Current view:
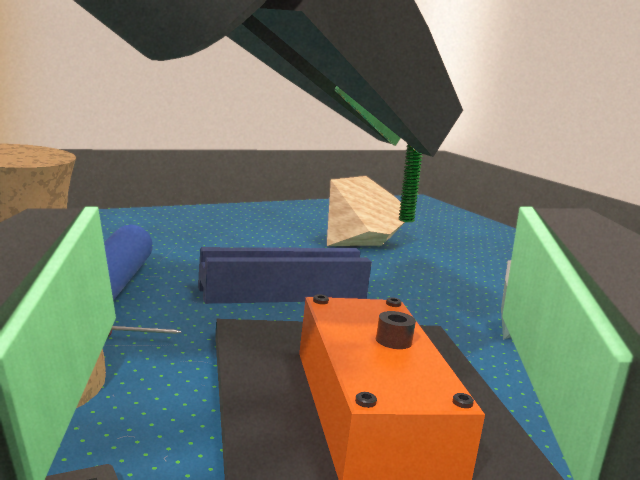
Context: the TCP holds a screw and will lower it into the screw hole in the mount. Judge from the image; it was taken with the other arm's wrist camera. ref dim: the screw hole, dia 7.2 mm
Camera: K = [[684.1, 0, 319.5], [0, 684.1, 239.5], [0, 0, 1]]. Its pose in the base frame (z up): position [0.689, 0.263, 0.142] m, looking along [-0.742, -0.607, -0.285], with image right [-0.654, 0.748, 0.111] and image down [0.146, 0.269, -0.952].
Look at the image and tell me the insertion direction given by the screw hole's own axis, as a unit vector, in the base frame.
[0.00, 0.00, -1.00]

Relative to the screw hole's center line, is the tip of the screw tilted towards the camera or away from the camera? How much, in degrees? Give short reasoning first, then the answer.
Tip at [406, 220]
20 mm back along its center line: [412, 164]
If it were straight, that would be at [415, 164]
The difference has a component of 0.3 px towards the camera
At about 0.48 px/mm, that's 0.3 / 0.48 = 0.6 mm
Its tail end leans asin(0.6 / 20) = 2° that way, so its tip points away from the camera
So: Away, 2°

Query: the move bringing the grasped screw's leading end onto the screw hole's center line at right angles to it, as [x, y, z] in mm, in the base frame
[-4.3, -0.1, 0.0]

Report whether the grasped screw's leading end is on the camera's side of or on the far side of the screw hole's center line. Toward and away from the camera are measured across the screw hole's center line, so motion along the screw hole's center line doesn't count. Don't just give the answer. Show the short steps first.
Tip at [406, 220], screw hole at [397, 318]
Gap along the axis ≈ 38.5 mm
Pushed straight in, it lands at [391, 321]
Its miss has a component of 3.8 px towards the camera
Scale that way ≈ 1.03 px/mm
Offset = 3.8 / 1.03 = 3.7 mm
So: Camera's side

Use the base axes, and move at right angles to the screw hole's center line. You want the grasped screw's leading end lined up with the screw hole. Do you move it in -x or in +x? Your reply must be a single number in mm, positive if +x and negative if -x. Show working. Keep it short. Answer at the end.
Move right ≈ 2.1 mm, along [-0.53, 0.85, 0.00]
Move away from the camera ≈ 3.7 mm, along [-0.85, -0.53, 0.00]
x: 2.1 × -0.53 + 3.7 × -0.85 = -4.3 mm
So: -4.3

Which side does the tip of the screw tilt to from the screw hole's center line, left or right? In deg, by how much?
Right, 2°
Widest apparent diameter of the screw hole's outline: 20 px
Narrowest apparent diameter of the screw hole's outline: 7 px
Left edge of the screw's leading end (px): [398, 219]
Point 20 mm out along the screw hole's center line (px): [405, 267]
